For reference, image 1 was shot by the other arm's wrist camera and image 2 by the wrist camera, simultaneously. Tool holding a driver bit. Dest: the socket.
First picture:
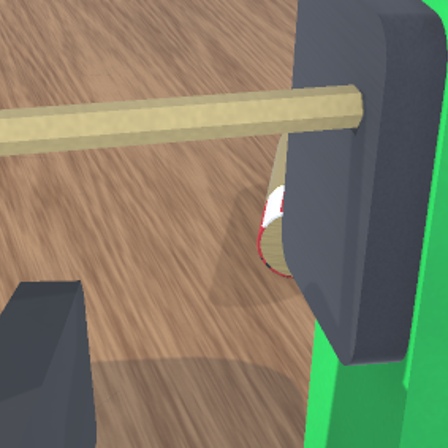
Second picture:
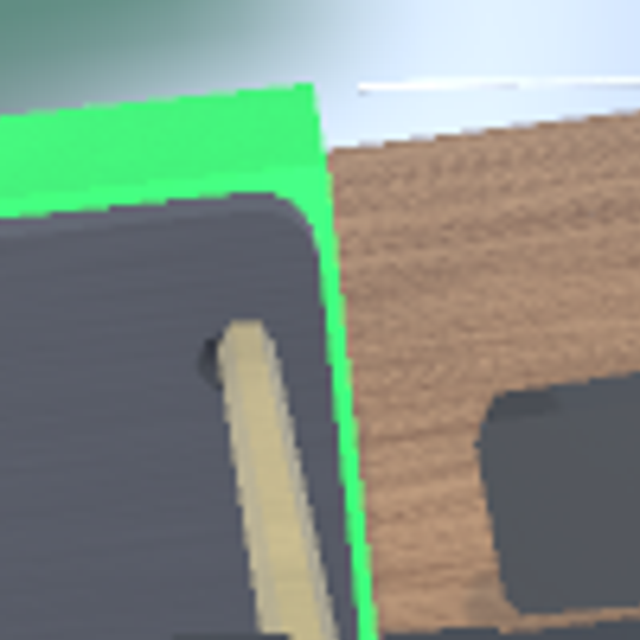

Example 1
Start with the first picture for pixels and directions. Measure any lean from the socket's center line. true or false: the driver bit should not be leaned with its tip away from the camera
true
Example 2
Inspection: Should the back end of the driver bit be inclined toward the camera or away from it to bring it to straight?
The back end should be inclined 2° away from the camera.
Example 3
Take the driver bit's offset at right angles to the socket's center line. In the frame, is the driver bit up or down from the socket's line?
It's up from the line in the frame.
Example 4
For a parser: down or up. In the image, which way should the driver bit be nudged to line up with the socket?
down
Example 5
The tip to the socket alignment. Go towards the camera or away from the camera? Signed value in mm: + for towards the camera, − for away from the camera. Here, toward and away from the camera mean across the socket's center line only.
-1.9
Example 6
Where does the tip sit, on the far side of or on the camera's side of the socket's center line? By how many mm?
1.9 mm to the camera's side
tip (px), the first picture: (357, 105)
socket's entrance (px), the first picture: (354, 112)
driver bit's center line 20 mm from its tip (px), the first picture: (153, 121)
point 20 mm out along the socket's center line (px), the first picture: (150, 116)
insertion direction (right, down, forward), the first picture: [0.96, -0.07, 0.25]
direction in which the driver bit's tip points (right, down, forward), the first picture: [0.95, -0.13, 0.27]
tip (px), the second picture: (245, 345)
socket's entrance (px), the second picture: (226, 363)
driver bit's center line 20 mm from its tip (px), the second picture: (263, 444)
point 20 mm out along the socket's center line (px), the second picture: (226, 454)
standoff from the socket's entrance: 0.2 mm
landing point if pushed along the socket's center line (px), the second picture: (245, 344)
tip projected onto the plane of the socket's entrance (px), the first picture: (360, 105)
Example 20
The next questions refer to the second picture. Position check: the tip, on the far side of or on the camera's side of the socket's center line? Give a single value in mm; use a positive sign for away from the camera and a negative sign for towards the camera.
-1.4
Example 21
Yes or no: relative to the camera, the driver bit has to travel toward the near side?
No
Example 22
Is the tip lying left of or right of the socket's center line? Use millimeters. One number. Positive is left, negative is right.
-1.4
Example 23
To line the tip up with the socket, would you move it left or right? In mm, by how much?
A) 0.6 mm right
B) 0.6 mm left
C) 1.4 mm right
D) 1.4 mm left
D
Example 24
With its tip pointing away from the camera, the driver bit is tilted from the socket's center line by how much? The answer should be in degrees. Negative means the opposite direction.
-2
